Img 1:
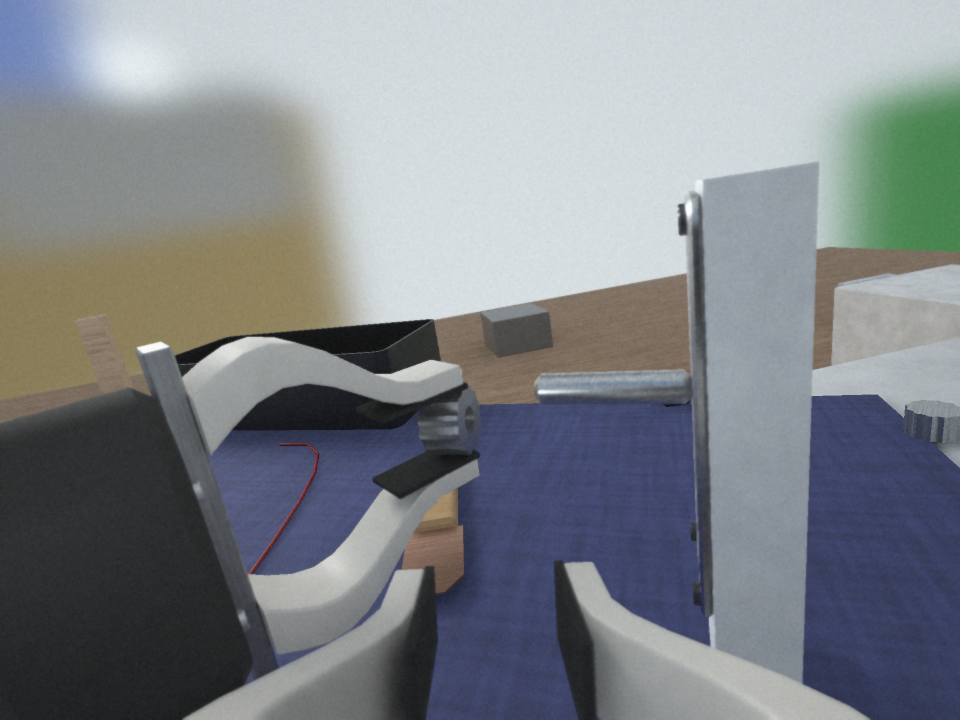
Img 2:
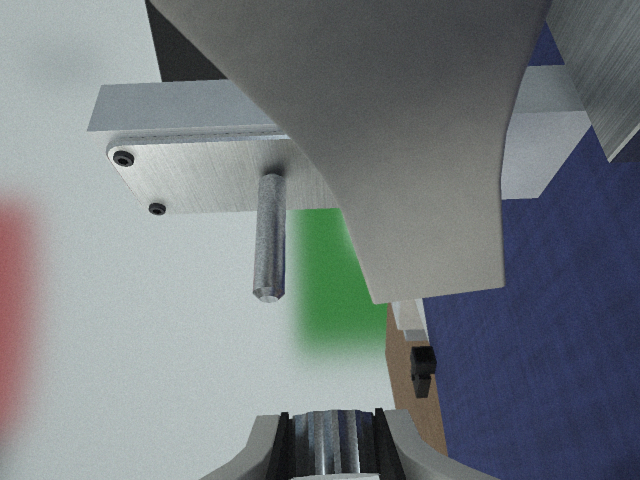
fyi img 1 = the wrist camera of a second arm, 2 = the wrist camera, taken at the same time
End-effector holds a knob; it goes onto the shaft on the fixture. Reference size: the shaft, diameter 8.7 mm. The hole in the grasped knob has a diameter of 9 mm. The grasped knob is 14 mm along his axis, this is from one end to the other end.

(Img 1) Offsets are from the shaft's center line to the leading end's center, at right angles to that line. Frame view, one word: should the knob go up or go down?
up
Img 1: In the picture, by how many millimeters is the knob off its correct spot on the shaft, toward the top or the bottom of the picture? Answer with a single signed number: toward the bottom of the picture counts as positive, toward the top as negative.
+9 mm
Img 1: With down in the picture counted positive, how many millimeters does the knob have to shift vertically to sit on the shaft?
-9 mm
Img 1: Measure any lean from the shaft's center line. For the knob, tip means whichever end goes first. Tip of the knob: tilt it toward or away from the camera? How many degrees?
Toward, 3°
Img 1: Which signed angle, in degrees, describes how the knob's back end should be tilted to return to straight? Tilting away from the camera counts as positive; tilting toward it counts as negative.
+3°
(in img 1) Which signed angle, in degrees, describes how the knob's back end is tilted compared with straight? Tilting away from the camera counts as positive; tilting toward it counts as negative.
-3°
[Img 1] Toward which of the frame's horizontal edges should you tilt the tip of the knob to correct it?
Toward the bottom edge
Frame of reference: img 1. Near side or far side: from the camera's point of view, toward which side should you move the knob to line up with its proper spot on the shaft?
Near side
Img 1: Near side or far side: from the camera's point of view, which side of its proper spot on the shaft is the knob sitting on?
Far side
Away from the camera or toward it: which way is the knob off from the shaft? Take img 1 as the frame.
away
